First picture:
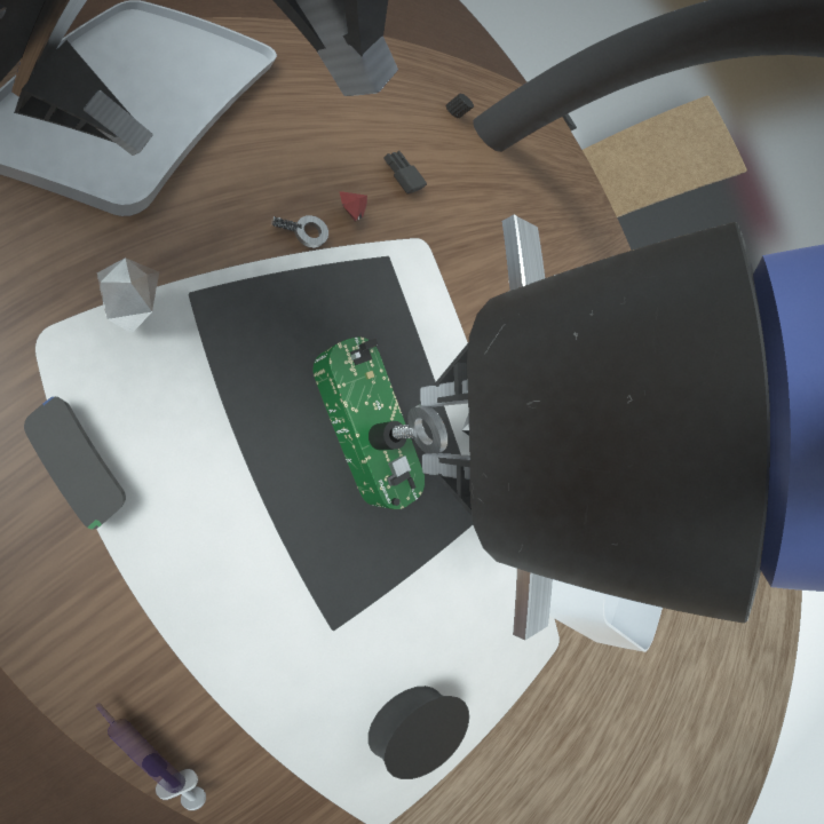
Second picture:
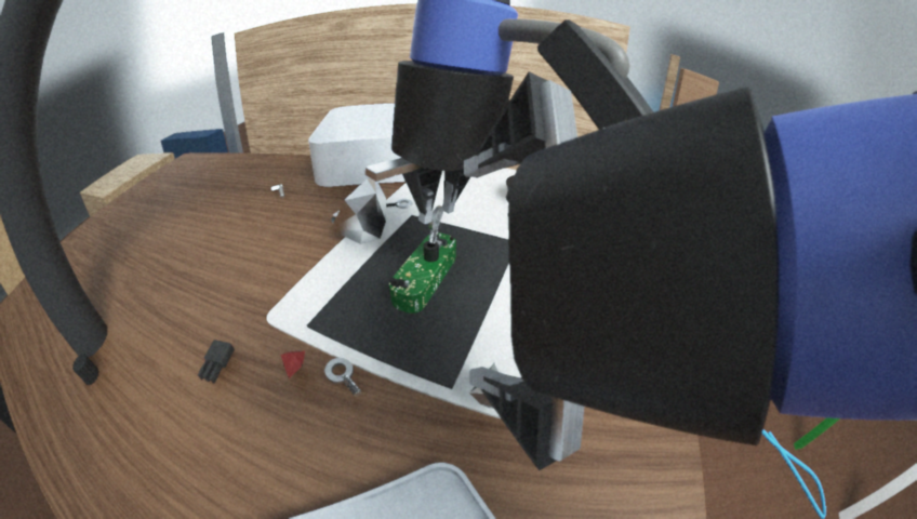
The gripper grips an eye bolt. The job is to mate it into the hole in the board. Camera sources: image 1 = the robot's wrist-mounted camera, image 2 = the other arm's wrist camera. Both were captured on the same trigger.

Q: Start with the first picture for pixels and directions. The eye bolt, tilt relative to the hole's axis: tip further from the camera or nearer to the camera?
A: Further
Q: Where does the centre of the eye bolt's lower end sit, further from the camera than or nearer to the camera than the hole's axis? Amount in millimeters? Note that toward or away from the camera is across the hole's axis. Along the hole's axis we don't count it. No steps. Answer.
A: 2 mm nearer
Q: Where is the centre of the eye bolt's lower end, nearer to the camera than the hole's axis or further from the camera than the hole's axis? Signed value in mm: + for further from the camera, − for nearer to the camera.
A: -2
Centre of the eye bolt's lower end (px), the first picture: (398, 432)
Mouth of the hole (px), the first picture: (395, 435)
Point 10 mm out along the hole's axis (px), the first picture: (408, 433)
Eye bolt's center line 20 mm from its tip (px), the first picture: (421, 430)
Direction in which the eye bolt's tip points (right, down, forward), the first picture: [-0.49, 0.08, 0.87]
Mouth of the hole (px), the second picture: (431, 245)
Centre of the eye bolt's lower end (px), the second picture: (432, 241)
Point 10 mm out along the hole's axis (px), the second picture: (431, 235)
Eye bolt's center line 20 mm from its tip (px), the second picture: (435, 222)
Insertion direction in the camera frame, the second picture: [-0.05, 0.79, 0.61]
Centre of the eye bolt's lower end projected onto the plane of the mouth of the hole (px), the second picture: (432, 246)
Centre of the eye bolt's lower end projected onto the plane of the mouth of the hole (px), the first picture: (391, 433)
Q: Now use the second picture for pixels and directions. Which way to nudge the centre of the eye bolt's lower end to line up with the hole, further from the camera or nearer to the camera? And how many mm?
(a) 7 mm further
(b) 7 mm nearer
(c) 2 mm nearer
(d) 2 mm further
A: d
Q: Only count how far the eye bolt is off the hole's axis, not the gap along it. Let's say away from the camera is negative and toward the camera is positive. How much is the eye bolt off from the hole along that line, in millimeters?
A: +2 mm
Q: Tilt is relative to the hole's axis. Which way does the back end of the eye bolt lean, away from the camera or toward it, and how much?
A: Toward the camera, 4.7 degrees.
